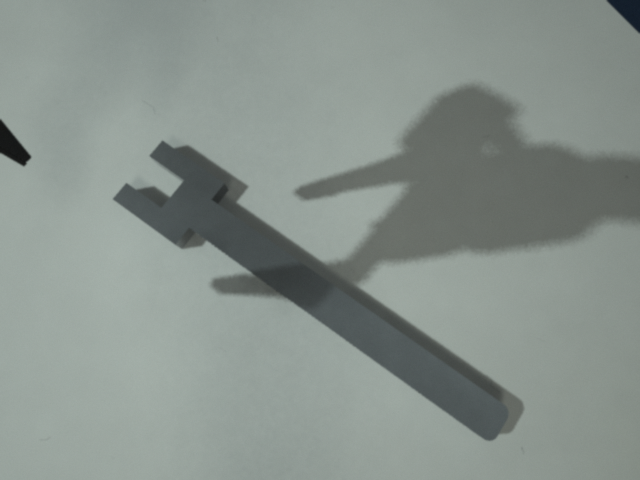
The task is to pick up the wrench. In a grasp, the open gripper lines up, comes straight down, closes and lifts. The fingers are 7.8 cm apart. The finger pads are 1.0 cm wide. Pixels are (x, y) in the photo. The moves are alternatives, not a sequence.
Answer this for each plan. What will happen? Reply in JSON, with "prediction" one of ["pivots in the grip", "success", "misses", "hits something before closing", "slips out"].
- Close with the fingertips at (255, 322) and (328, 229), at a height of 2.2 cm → {"prediction": "misses"}
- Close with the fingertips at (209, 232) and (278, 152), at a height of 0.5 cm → {"prediction": "hits something before closing"}
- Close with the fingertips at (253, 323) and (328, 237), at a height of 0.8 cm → {"prediction": "success"}
